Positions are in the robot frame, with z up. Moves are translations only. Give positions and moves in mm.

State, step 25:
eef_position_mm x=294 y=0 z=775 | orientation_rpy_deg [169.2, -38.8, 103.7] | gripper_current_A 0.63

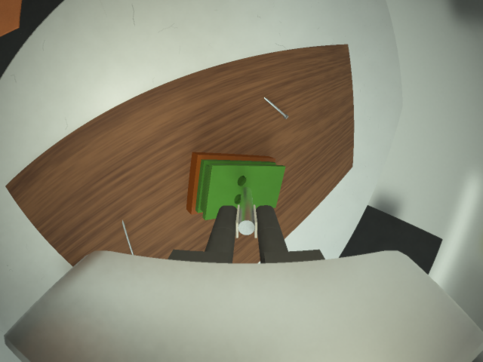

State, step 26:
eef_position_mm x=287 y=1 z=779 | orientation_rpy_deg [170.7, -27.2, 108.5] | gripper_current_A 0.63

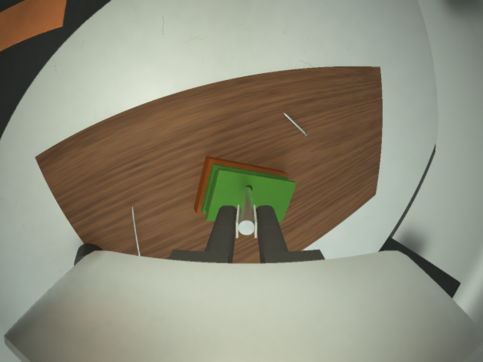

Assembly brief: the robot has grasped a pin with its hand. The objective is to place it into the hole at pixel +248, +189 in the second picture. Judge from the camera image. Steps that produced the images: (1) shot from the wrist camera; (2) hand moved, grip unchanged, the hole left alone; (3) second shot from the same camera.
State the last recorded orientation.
[170.7, -27.2, 108.5]
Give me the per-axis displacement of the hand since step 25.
x=-7 y=1 z=4
